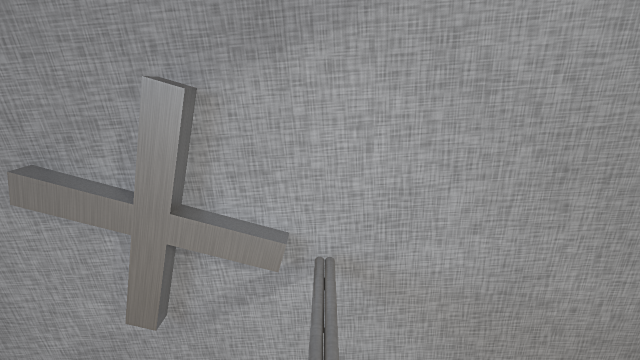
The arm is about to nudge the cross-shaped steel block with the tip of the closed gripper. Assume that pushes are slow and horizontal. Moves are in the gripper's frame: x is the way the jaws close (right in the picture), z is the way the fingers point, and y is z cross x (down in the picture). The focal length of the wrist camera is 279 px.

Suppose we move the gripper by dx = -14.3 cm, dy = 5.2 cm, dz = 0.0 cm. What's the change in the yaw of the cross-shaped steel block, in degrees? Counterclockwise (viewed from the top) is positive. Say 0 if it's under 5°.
-16

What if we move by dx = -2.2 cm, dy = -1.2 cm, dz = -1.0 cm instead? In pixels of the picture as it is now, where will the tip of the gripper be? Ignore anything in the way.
(284, 256)
